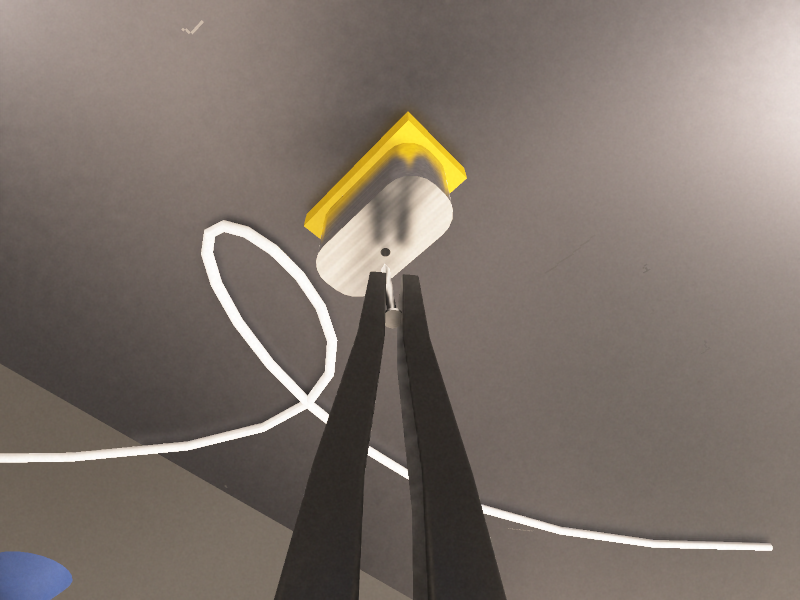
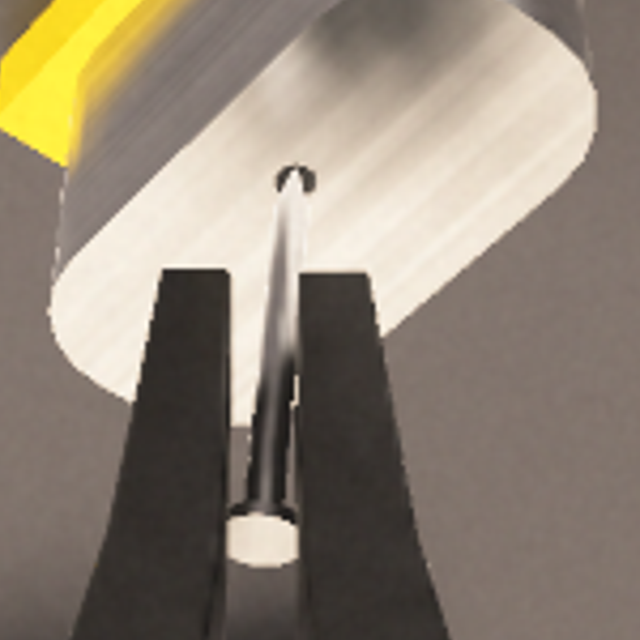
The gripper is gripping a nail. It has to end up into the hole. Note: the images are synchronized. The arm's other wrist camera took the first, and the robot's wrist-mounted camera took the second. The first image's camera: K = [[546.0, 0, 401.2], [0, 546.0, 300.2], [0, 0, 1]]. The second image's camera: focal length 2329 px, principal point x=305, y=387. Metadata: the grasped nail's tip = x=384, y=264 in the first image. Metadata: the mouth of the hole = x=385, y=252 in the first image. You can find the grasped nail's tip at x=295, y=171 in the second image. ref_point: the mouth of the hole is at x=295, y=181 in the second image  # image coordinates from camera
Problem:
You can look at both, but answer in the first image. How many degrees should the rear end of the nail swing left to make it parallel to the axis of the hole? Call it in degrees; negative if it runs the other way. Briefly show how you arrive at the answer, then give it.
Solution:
Leading end at x=384, y=264
20 mm back along its center line: x=390, y=299
If it were straight, that would be at x=384, y=306
The difference has a component of 5.7 px right
At about 3.92 px/mm, that's 5.7 / 3.92 = 1.5 mm
Its rear end leans asin(1.5 / 20) = 4° that way, so its leading end points left
Answer: +4
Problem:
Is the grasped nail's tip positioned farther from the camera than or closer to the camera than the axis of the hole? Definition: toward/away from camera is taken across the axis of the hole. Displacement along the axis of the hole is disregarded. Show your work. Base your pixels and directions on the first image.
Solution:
The first image: leading end at x=384, y=264, hole at x=385, y=252
The second image: leading end at x=295, y=171, hole at x=295, y=181
Let g be the gap along the axis, d the offset away from the first image's camera, and s the offset to the right in the first image
s ≈ -0.2 mm
In the first image it looks 3.4 mm out along the axis: 0.52 g + 0.85 d = 3.4
In the second image it looks -0.7 mm out along the axis: 0.65 g - 0.76 d + 0.06 s = -0.7
Solving: g = 2.1 mm, d = 2.7 mm
Answer: Farther
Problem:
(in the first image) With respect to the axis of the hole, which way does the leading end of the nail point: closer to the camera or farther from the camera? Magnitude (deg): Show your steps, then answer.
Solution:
If it were straight, the nail would be seen about 33° from end-on
It's seen about 27° from end-on
Its rear end leans 33 - 27 = 6° closer to the camera, so its leading end points farther from the camera
Answer: 6° farther
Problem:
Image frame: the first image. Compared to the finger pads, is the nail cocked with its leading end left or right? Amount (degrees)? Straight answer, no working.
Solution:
4° left
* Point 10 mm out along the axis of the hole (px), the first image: x=385, y=271
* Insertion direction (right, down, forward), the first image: [-0.02, -0.60, 0.80]
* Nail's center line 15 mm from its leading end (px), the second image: x=278, y=348
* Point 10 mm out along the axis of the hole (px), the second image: x=295, y=283
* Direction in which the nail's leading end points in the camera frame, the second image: [0.07, -0.79, 0.62]
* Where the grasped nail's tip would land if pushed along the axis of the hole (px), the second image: x=295, y=150
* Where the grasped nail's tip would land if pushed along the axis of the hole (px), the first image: x=384, y=260
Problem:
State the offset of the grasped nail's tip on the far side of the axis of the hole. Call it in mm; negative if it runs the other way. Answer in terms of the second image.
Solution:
-2.7
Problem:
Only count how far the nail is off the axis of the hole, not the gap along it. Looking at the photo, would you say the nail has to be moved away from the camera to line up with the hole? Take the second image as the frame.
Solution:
Yes
